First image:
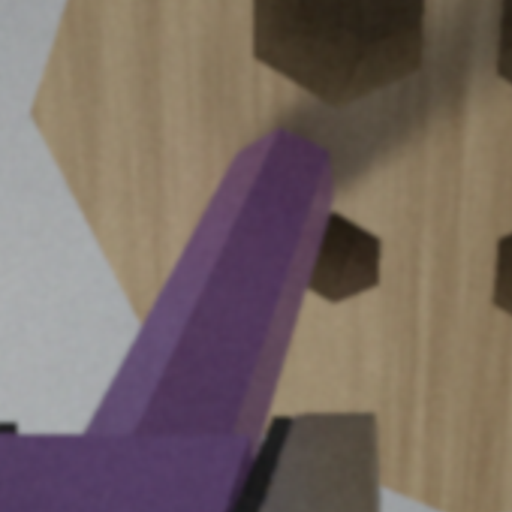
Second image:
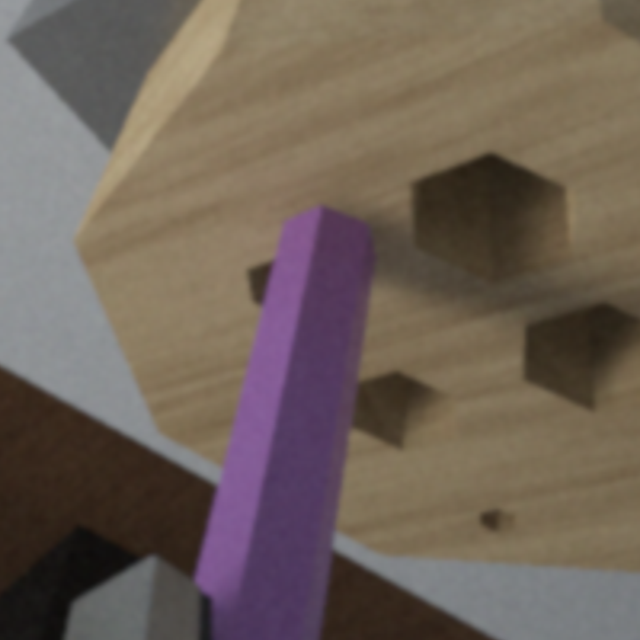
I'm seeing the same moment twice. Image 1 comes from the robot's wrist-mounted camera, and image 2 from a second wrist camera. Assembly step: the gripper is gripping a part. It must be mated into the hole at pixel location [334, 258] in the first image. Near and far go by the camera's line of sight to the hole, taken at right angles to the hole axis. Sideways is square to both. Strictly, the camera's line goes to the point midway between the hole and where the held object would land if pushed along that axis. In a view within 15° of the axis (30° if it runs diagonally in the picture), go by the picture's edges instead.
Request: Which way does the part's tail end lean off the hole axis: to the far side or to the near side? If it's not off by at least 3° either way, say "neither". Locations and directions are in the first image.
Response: neither
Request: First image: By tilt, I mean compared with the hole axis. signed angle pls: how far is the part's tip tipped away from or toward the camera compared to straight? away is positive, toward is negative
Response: -2°
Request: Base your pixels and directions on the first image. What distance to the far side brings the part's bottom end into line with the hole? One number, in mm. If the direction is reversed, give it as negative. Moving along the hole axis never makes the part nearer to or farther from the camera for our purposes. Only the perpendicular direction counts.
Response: 9
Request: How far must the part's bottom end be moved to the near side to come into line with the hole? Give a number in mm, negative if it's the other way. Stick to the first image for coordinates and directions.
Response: -9
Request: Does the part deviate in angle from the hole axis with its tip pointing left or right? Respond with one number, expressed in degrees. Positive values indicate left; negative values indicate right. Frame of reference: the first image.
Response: 2
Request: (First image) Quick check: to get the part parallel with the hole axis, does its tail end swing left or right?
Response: left
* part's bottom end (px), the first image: (285, 176)
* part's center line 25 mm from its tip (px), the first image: (244, 275)
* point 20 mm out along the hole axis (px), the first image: (306, 337)
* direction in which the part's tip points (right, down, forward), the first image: [0.05, -0.41, 0.91]
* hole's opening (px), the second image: (290, 289)
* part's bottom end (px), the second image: (330, 239)
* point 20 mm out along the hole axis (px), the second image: (266, 402)
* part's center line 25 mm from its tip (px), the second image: (300, 391)
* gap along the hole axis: 1 mm
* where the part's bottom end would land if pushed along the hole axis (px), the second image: (330, 237)
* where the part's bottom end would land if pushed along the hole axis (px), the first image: (286, 174)
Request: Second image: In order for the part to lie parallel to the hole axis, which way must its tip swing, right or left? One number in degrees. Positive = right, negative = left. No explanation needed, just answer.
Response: -1
